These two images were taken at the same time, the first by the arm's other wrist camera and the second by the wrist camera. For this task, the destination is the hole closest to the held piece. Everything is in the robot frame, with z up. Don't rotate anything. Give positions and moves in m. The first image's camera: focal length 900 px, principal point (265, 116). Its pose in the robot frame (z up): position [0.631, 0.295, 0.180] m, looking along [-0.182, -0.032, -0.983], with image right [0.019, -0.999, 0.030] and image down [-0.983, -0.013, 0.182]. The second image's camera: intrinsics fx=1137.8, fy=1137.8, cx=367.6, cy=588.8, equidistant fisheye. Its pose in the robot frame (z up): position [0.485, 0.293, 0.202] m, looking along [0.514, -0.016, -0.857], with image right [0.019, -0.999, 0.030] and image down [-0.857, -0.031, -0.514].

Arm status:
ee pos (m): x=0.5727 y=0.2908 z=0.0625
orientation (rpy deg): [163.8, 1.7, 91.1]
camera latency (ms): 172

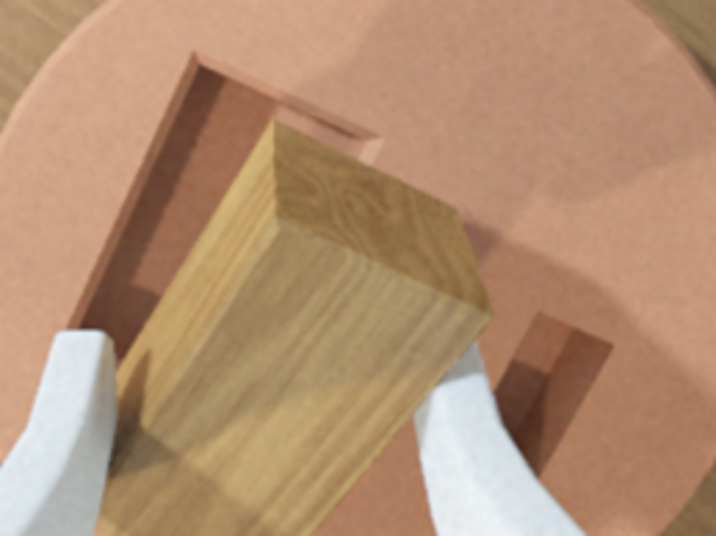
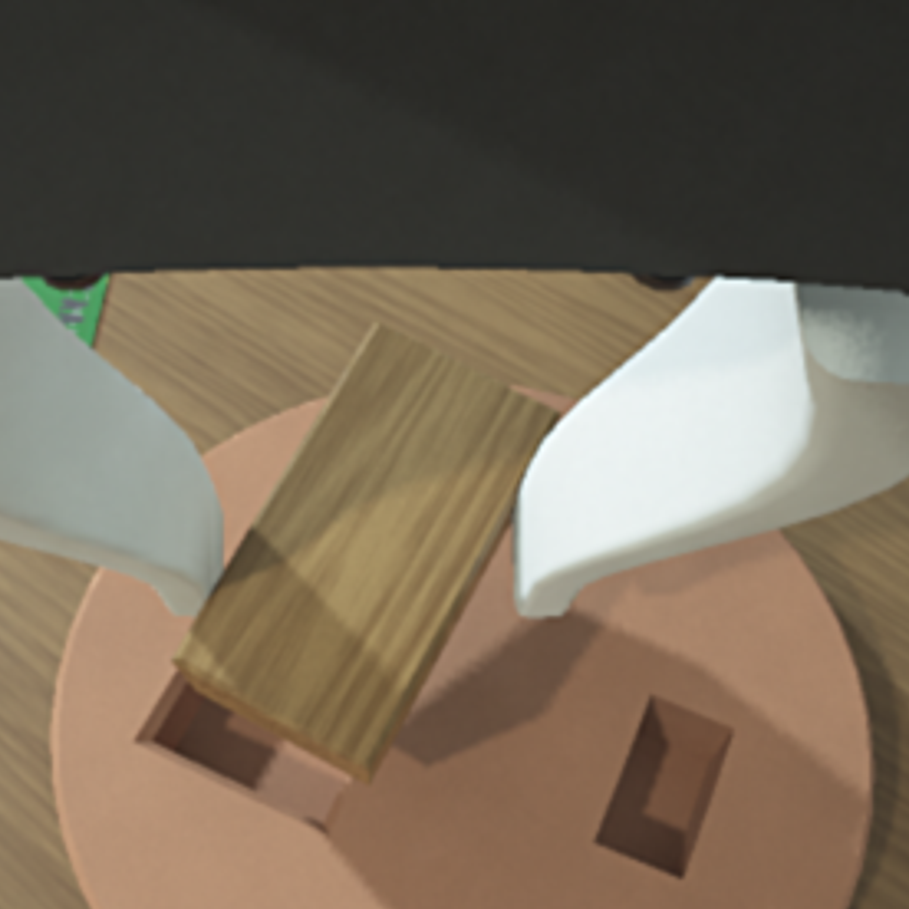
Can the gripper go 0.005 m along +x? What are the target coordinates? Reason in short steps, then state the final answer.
Now at x=0.5727 y=0.2908 z=0.0625
Move by x=0.0050 y=0.0000 z=0.0000
x: 0.5727 + 0.0050 = 0.5777
y: 0.2908 + 0.0000 = 0.2908
z: 0.0625 + 0.0000 = 0.0625
Answer: x=0.5777 y=0.2908 z=0.0625
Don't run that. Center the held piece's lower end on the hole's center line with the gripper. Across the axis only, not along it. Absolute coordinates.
x=0.5734 y=0.3000 z=0.0625
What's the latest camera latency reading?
172 ms
